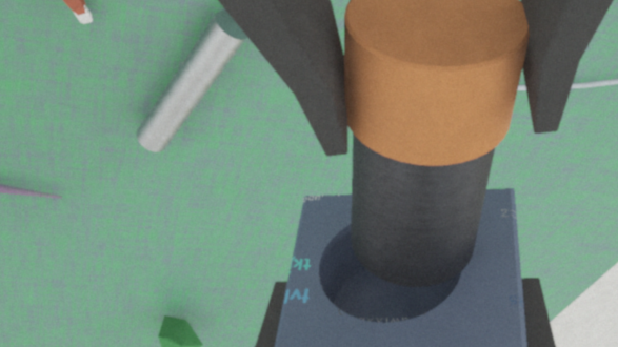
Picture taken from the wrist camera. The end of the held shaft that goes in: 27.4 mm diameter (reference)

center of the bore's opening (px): (389, 263)
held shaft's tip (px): (412, 238)
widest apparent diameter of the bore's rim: 144 px
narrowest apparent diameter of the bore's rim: 109 px
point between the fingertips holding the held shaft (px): (435, 97)
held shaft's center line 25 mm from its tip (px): (421, 154)
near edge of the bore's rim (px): (396, 321)
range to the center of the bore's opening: 16.1 cm
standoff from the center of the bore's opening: 2.3 mm
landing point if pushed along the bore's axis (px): (413, 245)

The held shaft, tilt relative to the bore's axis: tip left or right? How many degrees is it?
left, 8.8°

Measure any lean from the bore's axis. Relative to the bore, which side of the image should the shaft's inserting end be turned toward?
Right

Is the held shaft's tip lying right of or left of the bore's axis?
right

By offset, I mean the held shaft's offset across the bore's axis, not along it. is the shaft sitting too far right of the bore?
yes

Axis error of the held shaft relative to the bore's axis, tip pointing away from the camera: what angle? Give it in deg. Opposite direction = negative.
1.3

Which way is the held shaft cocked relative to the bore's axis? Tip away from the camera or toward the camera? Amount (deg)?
away, 1.3°

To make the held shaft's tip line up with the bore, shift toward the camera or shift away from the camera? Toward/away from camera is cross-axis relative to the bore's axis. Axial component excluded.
toward
